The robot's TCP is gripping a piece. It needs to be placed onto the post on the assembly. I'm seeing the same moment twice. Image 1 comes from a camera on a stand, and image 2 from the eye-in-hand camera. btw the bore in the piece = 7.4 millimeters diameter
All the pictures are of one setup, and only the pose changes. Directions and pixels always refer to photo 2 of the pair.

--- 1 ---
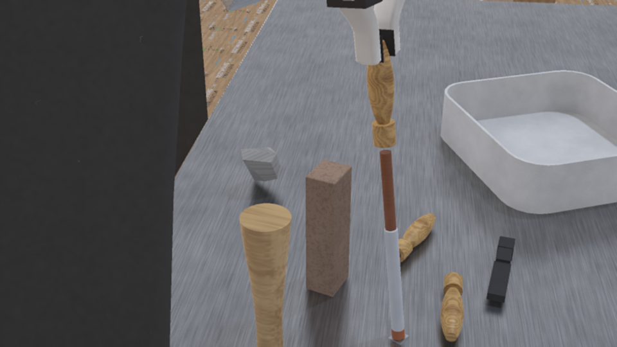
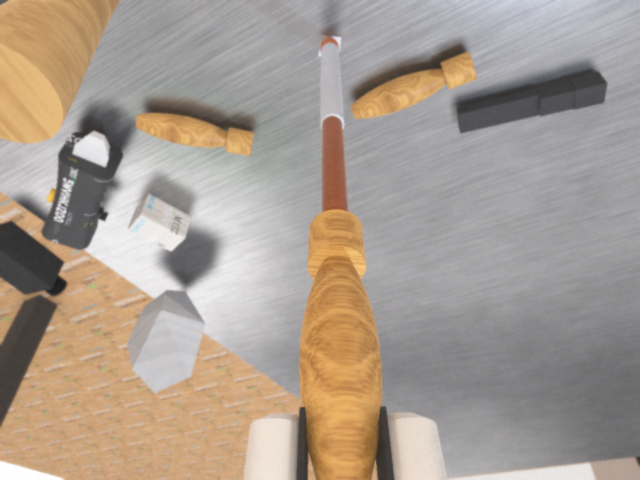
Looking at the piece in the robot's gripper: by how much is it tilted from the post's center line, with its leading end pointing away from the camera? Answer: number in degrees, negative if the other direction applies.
0
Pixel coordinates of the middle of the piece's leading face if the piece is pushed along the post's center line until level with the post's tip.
(335, 217)

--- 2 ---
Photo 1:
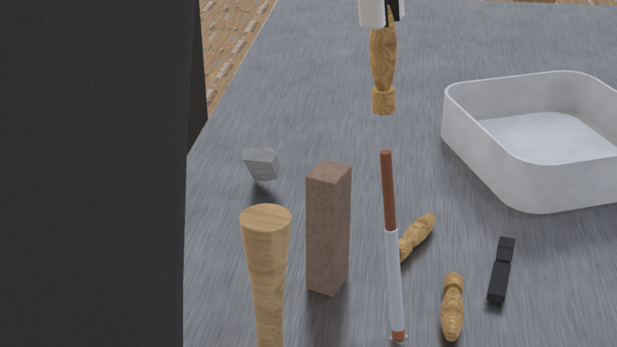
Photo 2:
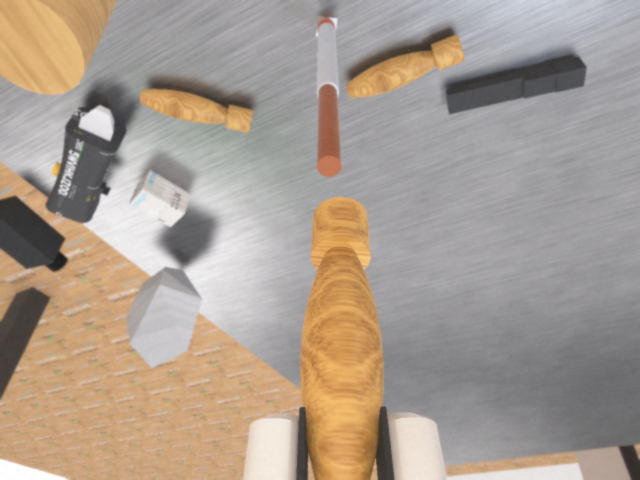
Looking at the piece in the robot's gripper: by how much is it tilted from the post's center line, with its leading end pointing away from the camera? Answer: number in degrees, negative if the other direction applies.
-5
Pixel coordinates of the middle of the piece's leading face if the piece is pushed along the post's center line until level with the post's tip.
(337, 164)

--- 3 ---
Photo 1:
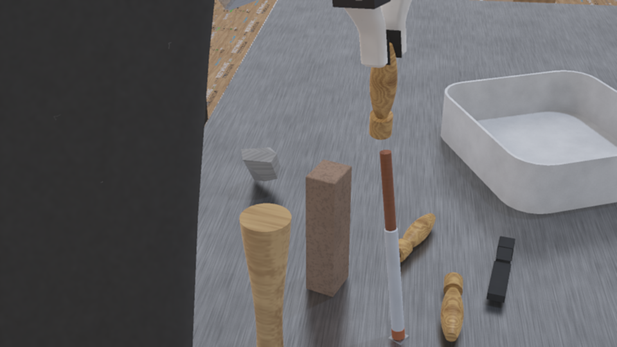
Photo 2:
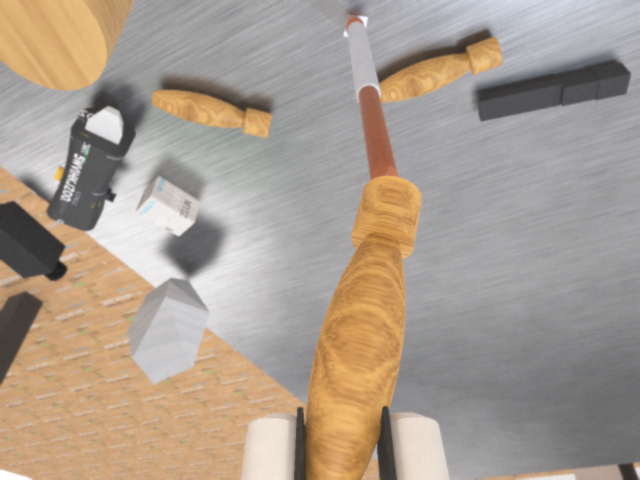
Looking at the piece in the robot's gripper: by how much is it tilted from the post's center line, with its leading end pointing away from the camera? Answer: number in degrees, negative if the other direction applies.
-11
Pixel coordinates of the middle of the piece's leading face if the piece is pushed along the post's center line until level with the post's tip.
(386, 168)

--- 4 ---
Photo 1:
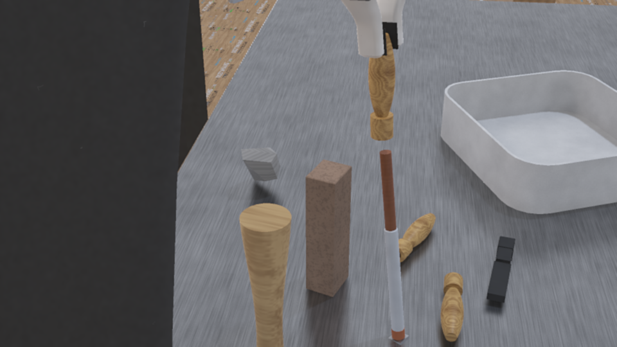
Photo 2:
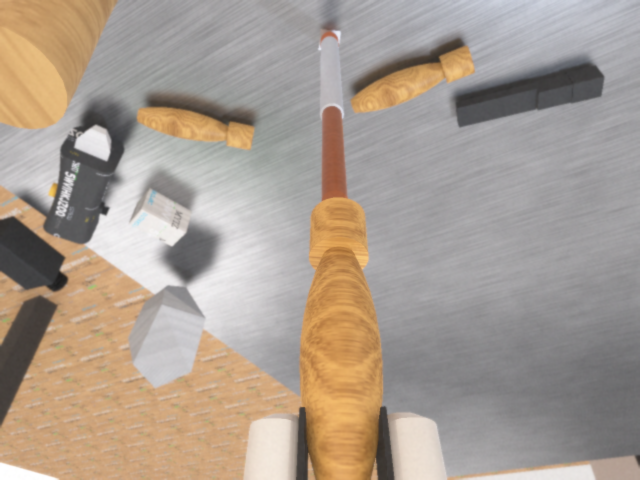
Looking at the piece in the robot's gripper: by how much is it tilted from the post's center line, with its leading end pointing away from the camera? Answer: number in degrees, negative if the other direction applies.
-5
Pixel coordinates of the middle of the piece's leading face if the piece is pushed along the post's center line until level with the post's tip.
(337, 195)

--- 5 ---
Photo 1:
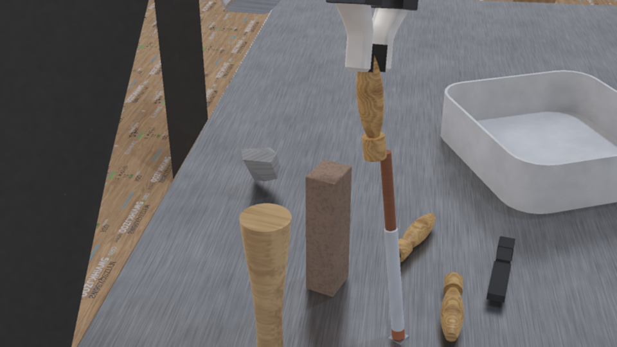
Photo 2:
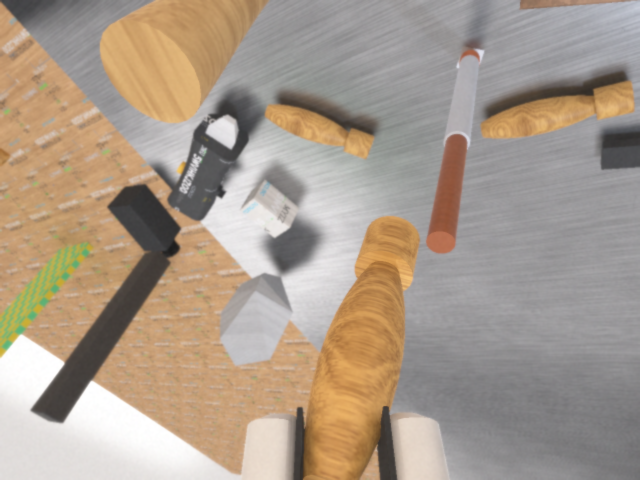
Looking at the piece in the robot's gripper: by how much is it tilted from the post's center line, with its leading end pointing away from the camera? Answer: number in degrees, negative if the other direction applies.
1
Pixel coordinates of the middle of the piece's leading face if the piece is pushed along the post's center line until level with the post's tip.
(393, 234)

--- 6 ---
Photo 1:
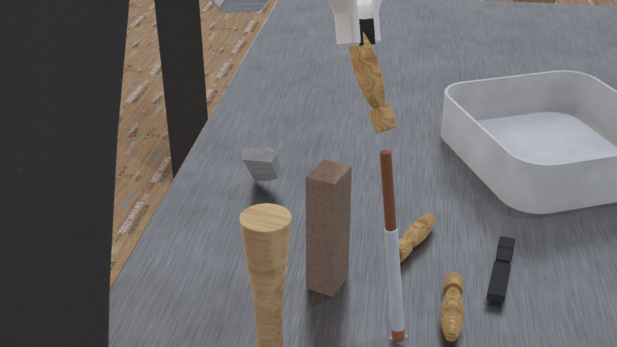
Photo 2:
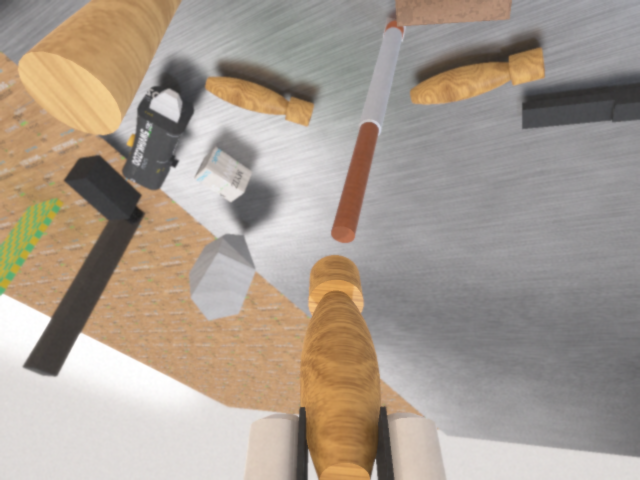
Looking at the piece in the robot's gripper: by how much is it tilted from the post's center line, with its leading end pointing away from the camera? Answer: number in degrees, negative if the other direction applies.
26
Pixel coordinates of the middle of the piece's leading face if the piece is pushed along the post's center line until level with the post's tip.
(344, 238)
